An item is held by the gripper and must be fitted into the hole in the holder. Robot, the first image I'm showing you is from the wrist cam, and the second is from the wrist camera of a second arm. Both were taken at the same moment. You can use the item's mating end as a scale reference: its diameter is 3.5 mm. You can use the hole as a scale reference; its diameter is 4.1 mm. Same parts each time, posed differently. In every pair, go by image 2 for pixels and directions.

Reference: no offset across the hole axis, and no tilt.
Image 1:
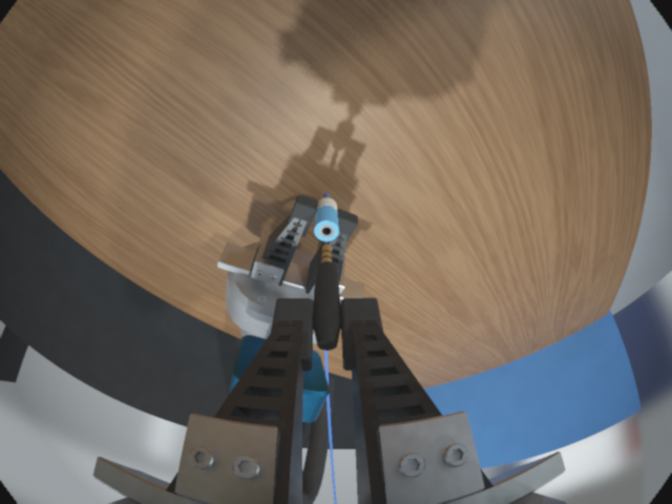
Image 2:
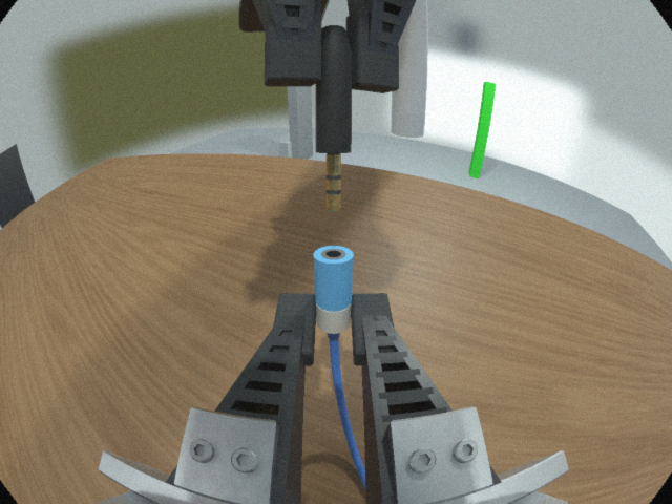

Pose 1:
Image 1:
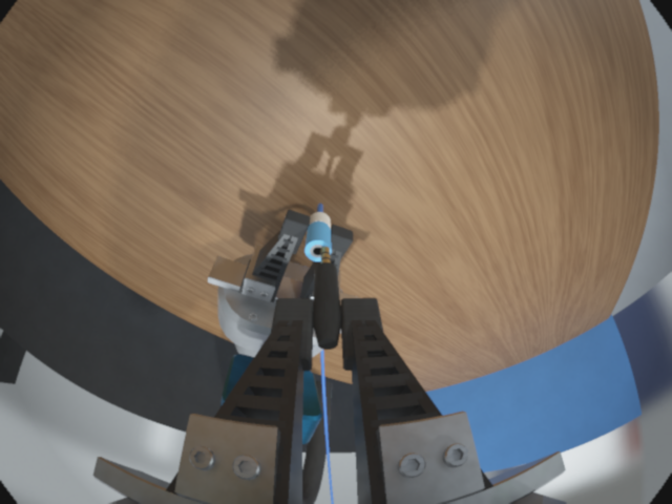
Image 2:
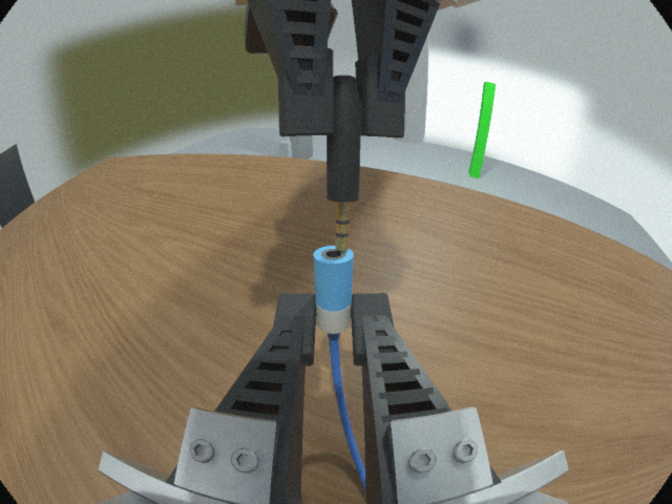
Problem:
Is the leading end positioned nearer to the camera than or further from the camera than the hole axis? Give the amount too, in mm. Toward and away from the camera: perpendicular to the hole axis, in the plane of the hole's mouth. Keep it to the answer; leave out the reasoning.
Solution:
2.2 mm further

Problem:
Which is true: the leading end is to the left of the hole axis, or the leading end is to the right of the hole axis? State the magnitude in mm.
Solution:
2.3 mm right

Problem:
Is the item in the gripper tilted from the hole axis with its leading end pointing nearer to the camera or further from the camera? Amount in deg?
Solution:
2.0° nearer
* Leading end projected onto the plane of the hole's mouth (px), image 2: (342, 250)

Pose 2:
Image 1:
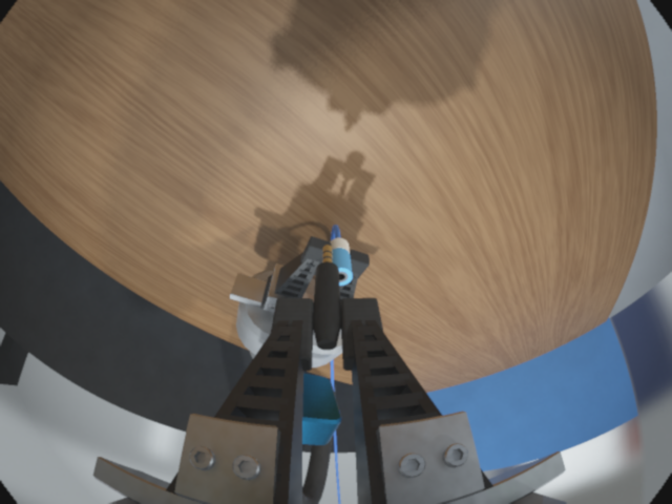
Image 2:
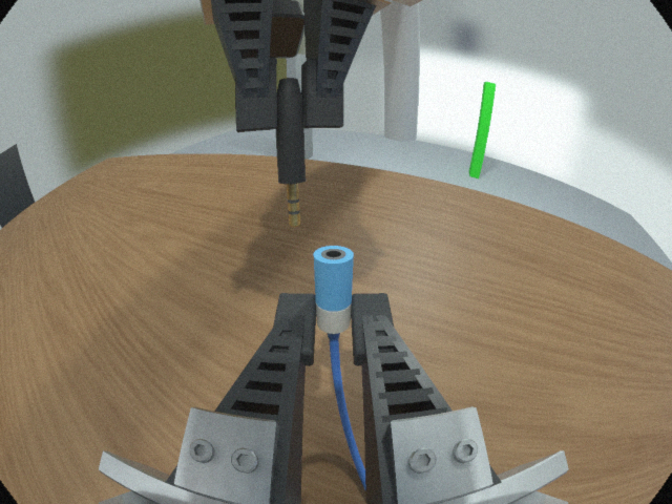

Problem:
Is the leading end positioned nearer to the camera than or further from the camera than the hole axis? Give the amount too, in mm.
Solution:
15.5 mm further

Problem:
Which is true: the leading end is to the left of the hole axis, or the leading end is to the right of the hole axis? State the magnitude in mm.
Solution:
10.7 mm left

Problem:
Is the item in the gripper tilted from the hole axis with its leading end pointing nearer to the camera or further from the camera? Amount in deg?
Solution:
0.3° nearer
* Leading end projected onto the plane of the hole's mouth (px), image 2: (295, 233)

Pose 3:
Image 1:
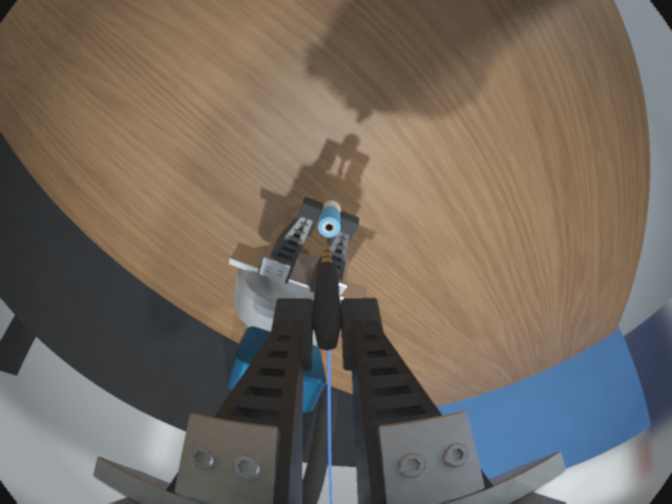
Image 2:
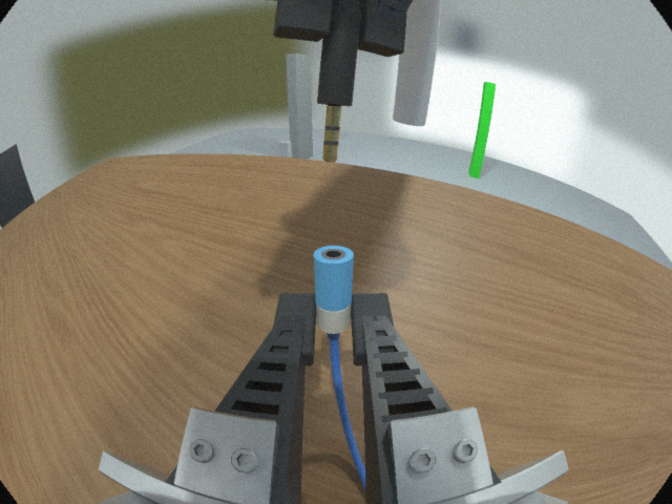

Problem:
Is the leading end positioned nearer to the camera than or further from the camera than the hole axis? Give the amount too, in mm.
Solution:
2.7 mm further

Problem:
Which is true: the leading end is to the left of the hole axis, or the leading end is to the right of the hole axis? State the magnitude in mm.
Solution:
0.9 mm left

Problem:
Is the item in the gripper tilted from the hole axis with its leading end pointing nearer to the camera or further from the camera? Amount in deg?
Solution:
3.4° further
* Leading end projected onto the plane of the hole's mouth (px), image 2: (330, 249)

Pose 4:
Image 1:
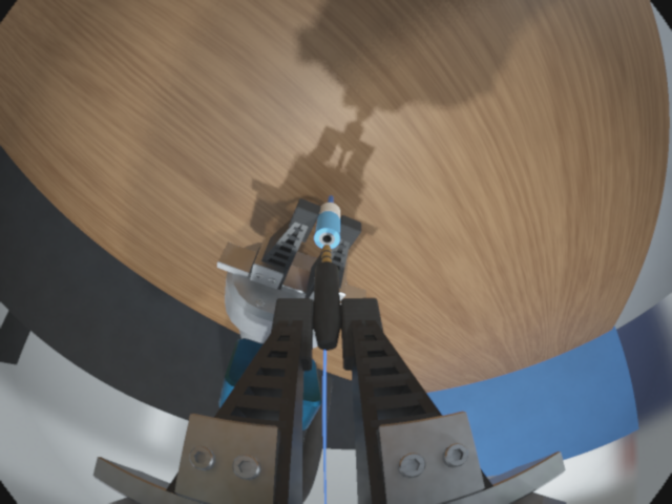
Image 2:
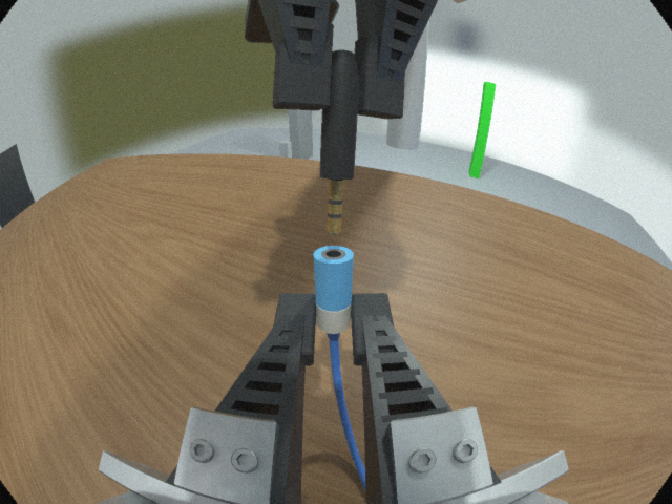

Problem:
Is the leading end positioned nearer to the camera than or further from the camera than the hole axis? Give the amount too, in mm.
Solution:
0.2 mm further

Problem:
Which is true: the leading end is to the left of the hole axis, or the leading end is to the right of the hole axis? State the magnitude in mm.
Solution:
0.1 mm right

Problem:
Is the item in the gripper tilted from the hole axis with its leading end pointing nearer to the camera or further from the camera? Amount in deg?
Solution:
1.7° nearer
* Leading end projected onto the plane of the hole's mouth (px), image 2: (333, 253)
